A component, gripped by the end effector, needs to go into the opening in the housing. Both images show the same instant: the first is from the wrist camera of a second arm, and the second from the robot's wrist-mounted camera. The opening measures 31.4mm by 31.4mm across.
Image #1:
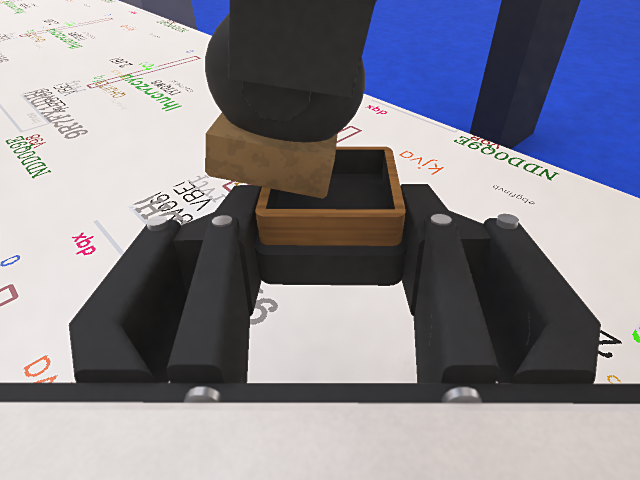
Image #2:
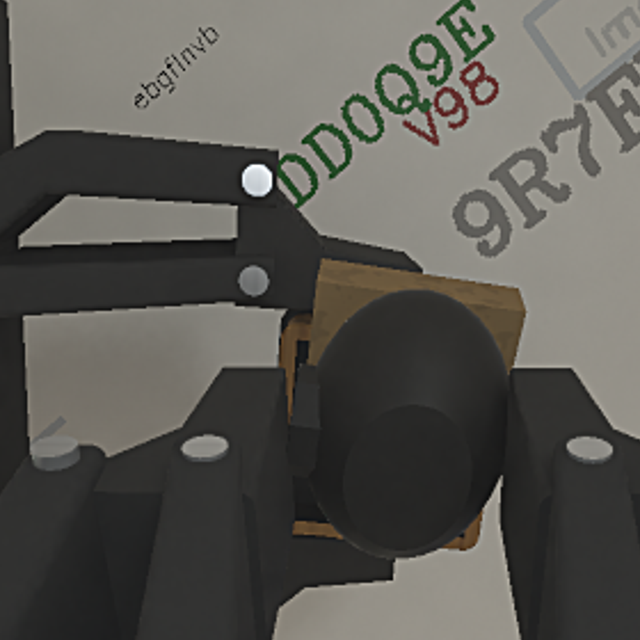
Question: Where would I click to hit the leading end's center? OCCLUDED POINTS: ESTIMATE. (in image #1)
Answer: [276, 161]
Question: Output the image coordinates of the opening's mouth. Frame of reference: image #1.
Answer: [331, 176]
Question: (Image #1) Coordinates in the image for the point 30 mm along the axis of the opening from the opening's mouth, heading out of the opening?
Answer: [330, 60]
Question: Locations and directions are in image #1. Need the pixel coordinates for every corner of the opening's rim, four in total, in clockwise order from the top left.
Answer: [280, 149], [384, 149], [395, 209], [265, 208]
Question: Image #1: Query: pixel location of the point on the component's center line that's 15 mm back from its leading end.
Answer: [282, 108]
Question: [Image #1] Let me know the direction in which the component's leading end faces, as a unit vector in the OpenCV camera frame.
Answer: [-0.18, 0.78, 0.60]
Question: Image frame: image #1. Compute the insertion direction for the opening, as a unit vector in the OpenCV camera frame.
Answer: [0.02, 0.78, 0.63]
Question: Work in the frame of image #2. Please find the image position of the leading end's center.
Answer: [405, 360]
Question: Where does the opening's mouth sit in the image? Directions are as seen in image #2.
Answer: [383, 442]
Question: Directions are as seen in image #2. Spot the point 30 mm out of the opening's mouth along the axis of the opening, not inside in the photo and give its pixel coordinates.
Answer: [379, 509]
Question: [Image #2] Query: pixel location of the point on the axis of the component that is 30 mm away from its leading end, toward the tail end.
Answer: [406, 453]
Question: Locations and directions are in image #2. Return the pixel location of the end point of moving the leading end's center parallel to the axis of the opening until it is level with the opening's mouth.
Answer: [405, 355]
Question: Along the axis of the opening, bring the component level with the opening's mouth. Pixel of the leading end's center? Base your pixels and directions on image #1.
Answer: [277, 172]
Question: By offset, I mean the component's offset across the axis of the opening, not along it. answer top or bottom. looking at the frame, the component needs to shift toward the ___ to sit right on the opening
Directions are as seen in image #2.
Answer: bottom
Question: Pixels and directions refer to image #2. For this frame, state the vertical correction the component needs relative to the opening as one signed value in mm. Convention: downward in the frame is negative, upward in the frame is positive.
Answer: -15 mm
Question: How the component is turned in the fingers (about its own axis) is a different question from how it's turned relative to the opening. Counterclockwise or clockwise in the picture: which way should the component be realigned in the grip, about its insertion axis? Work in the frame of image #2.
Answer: counterclockwise
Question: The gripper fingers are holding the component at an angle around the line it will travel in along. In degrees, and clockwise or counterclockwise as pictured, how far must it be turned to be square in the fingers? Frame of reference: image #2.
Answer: 9 degrees, counterclockwise
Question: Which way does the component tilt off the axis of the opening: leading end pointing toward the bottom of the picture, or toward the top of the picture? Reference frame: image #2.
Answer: Up
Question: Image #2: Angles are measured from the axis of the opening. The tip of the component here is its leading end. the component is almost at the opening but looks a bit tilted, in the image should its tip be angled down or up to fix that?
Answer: its tip should be angled down.
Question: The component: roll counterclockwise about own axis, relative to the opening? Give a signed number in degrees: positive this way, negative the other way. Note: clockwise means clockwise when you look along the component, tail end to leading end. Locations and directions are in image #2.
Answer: -3
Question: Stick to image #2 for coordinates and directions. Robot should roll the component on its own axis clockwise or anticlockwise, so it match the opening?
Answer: anticlockwise
